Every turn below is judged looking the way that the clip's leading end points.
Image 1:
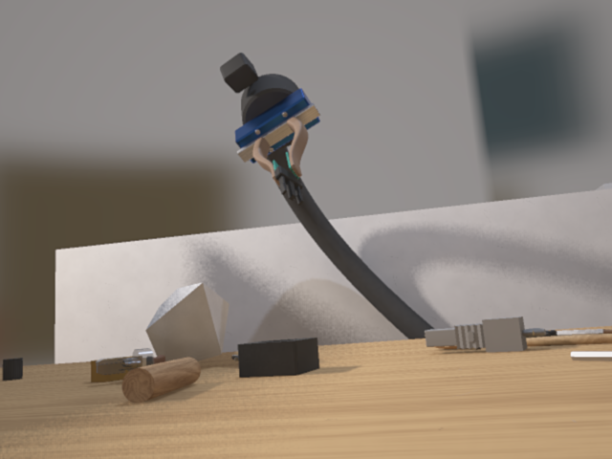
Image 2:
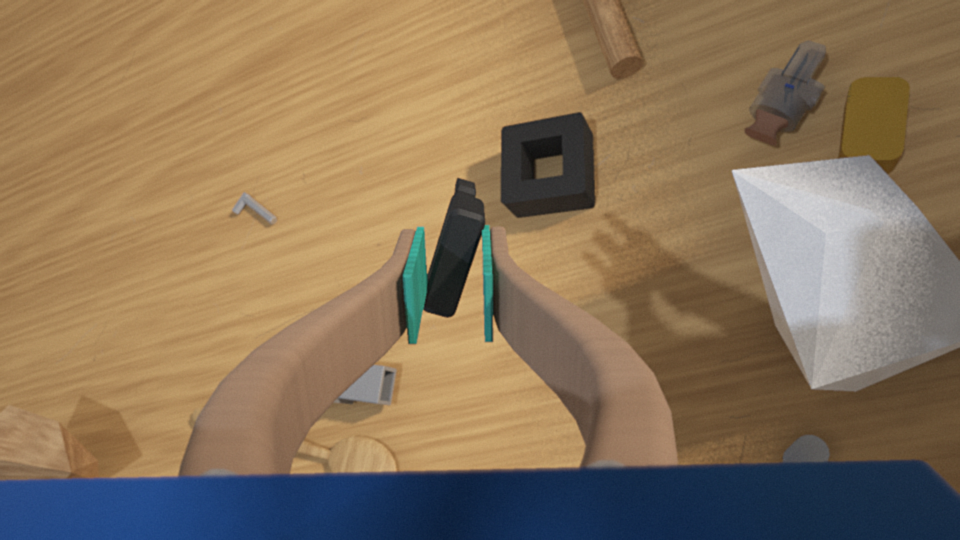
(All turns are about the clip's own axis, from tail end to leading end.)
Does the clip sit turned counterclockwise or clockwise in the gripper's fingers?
Clockwise

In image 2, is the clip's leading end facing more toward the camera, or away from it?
Away
